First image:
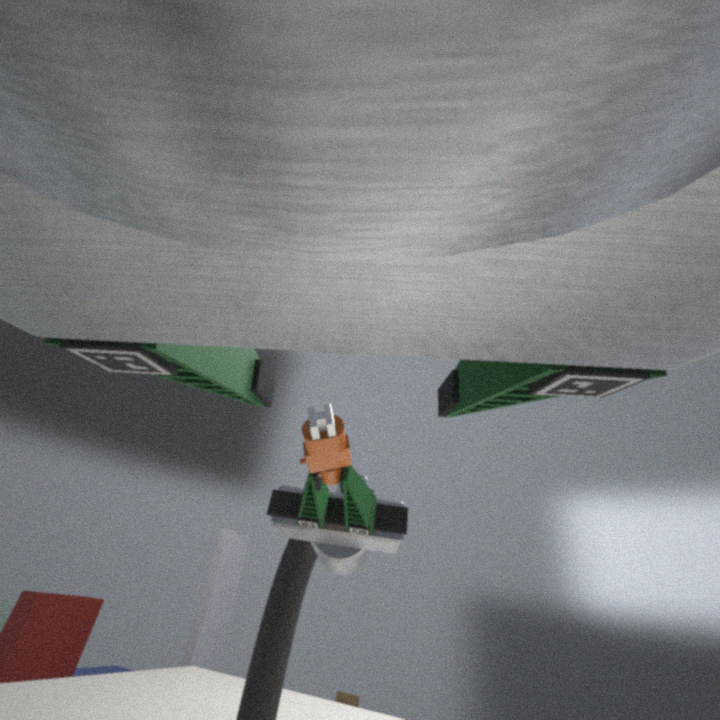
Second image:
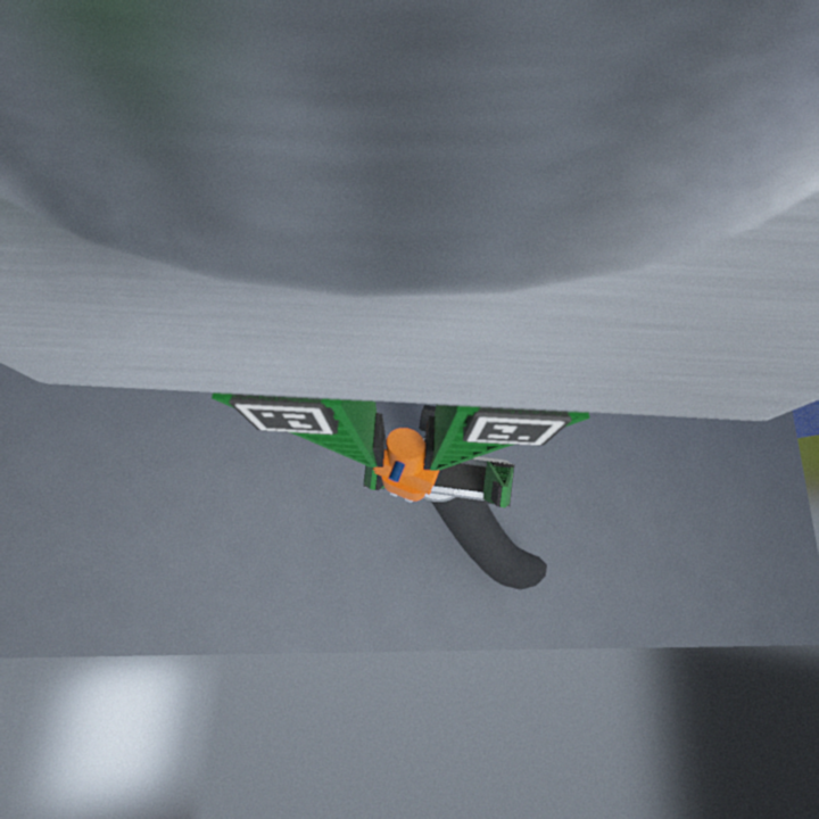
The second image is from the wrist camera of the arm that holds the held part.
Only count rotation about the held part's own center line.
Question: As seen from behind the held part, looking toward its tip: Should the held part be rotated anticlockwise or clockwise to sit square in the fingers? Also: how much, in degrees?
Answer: anticlockwise, 19°
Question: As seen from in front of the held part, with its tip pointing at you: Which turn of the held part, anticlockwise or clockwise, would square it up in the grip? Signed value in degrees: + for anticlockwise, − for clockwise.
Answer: -19
